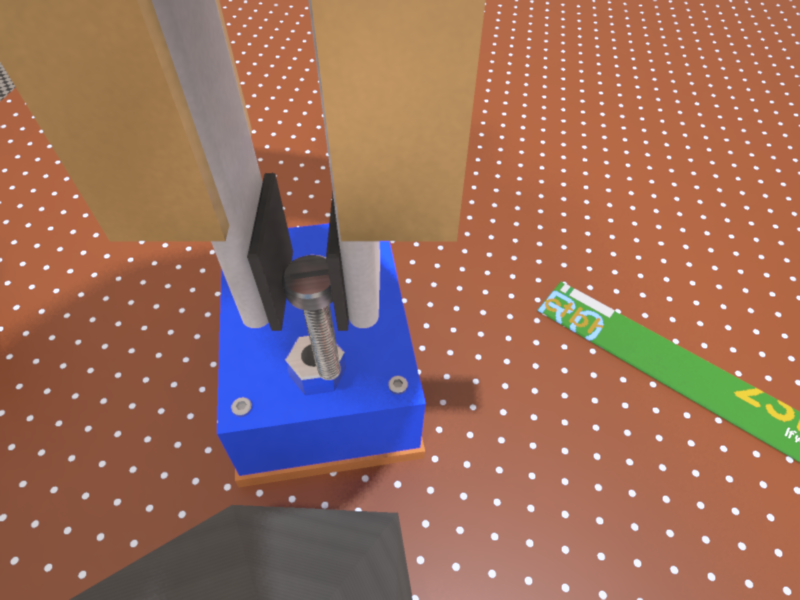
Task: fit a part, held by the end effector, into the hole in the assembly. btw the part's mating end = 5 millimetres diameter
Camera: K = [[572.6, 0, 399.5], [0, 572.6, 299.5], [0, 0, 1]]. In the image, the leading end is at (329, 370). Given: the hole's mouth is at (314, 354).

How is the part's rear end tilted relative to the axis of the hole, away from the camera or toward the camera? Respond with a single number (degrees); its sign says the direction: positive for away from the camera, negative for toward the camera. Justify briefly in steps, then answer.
Leading end at (329, 370)
30 mm back along its center line: (311, 285)
If it were straight, that would be at (315, 280)
The difference has a component of 4.5 px toward the camera
At about 4.41 px/mm, that's 4.5 / 4.41 = 1.0 mm
Its rear end leans asin(1.0 / 30) = 2° that way, so its leading end points away from the camera
Answer: -2
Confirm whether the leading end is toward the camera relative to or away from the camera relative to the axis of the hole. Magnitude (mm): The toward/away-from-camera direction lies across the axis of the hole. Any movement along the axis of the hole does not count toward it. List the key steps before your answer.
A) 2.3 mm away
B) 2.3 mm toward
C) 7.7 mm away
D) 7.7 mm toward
Leading end at (329, 370), hole at (314, 354)
Gap along the axis ≈ 4.6 mm
Pushed straight in, it lands at (330, 381)
Its miss has a component of 29.0 px toward the camera
Scale that way ≈ 3.79 px/mm
Offset = 29.0 / 3.79 = 7.7 mm
Answer: D
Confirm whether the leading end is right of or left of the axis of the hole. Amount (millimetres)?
right, 2.6 mm
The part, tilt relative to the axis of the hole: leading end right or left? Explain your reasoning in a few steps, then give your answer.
Leading end at (329, 370)
30 mm back along its center line: (311, 285)
If it were straight, that would be at (315, 280)
The difference has a component of 4.9 px left
At about 5.85 px/mm, that's 4.9 / 5.85 = 0.8 mm
Its rear end leans asin(0.8 / 30) = 2° that way, so its leading end points right
Answer: right
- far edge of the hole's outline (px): (313, 343)
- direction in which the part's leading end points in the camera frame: [0.00, 0.59, 0.81]
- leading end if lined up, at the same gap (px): (312, 343)
